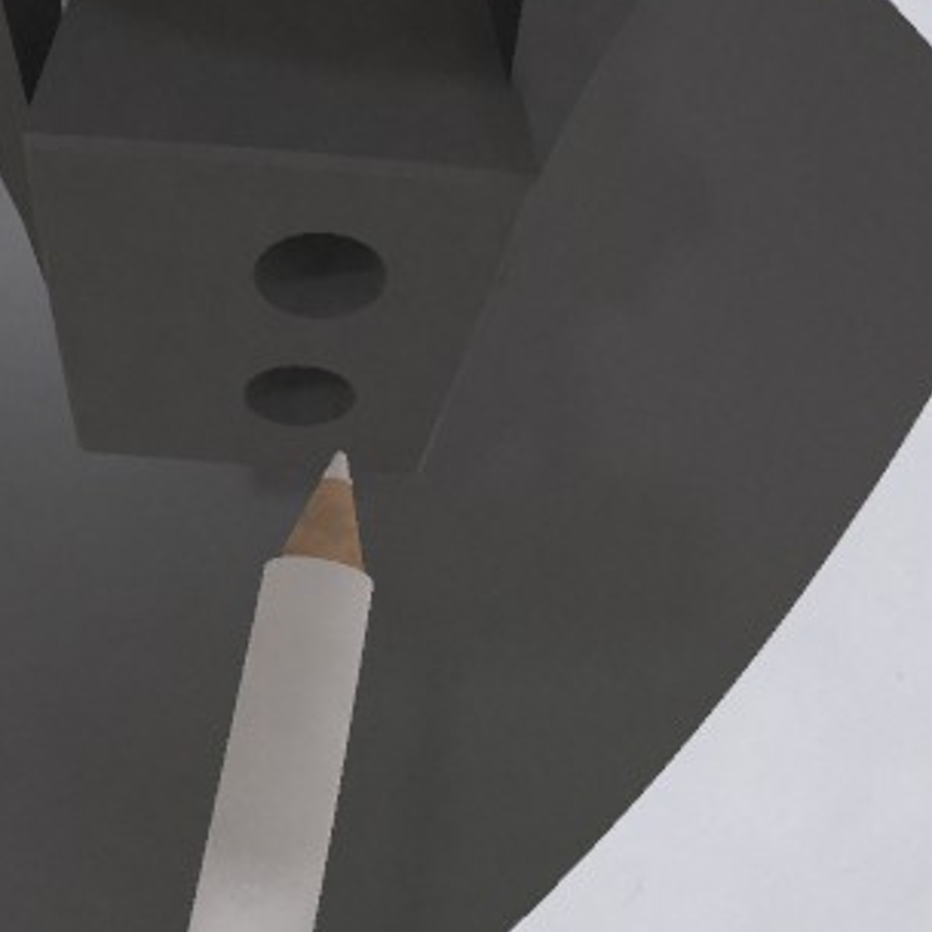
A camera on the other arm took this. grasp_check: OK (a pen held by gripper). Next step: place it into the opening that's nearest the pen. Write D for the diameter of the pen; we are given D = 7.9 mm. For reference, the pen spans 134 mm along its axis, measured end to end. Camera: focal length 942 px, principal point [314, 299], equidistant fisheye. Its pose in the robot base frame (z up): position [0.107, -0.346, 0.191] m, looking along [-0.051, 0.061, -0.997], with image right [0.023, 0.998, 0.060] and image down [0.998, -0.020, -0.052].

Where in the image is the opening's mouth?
[319, 277]

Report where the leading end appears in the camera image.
[341, 454]

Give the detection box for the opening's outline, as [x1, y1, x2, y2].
[253, 232, 386, 318]

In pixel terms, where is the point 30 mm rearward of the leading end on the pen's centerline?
[267, 846]

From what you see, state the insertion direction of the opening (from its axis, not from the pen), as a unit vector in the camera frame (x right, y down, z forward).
[0.01, -0.78, 0.62]

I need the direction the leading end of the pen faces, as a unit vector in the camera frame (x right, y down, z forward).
[0.17, -0.80, 0.57]

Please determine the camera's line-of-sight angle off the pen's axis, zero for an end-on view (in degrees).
64°

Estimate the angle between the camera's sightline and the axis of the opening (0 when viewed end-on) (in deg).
50°

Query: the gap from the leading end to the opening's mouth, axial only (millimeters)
18 mm

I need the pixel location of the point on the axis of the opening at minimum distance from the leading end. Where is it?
[317, 456]

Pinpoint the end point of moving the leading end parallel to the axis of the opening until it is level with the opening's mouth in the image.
[340, 276]

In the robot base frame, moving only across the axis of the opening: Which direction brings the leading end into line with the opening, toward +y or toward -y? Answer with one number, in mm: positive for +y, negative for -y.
-2

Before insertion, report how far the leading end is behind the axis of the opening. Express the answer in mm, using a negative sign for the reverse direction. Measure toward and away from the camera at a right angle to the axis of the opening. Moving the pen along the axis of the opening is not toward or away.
0

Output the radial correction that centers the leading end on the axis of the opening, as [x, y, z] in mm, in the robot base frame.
[0.1, -1.8, -0.3]

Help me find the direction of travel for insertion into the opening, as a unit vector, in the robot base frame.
[-0.81, 0.07, -0.58]

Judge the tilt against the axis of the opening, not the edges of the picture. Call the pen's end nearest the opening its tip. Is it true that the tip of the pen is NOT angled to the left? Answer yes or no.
yes

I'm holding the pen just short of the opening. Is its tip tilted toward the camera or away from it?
Toward the camera.

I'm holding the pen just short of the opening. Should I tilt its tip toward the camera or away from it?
Away from the camera.

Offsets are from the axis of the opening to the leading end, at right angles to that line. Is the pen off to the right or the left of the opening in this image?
The right
